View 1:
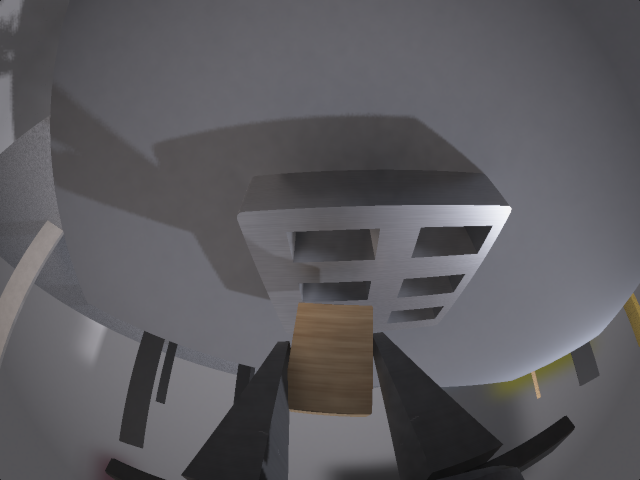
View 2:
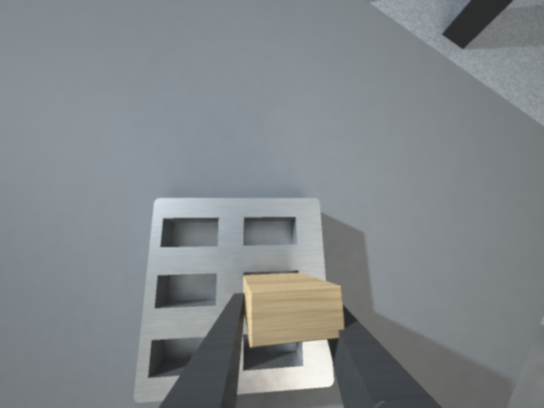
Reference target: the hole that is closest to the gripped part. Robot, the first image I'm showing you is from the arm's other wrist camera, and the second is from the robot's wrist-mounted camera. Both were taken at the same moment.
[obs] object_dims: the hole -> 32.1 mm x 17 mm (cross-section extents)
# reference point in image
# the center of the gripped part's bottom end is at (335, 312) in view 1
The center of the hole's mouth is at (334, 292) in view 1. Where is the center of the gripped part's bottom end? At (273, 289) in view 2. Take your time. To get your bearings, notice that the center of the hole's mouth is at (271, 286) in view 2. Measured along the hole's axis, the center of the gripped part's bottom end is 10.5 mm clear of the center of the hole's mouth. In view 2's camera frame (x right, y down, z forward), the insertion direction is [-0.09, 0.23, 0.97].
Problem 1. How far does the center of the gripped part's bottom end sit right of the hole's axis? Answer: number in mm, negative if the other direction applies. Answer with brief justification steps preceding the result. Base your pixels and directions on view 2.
Leading end at (273, 289), hole at (271, 286)
Gap along the axis ≈ 10.5 mm
Pushed straight in, it lands at (271, 286)
Its miss has a component of 0.0 px right
Scale that way ≈ 1.75 px/mm
Offset = 0.0 / 1.75 = 0.0 mm
=> 0.0
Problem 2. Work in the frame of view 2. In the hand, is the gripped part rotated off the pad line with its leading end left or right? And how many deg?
left, 9°
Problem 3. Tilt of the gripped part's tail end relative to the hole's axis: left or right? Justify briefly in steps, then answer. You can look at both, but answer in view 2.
Leading end at (273, 289)
30 mm back along its center line: (287, 304)
If it were straight, that would be at (280, 303)
The difference has a component of 6.9 px right
At about 2.59 px/mm, that's 6.9 / 2.59 = 2.7 mm
Its tail end leans asin(2.7 / 30) = 5° that way, so its leading end points left
=> right
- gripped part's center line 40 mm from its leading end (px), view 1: (328, 403)
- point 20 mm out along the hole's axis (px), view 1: (336, 332)
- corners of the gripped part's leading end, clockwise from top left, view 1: (299, 302), (371, 305), (367, 320), (303, 317)
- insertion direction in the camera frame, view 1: [0.01, -0.73, 0.68]
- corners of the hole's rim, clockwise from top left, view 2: (243, 272), (298, 270), (300, 301), (243, 304)
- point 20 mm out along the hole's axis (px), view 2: (275, 293)
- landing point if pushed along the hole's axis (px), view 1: (334, 292)
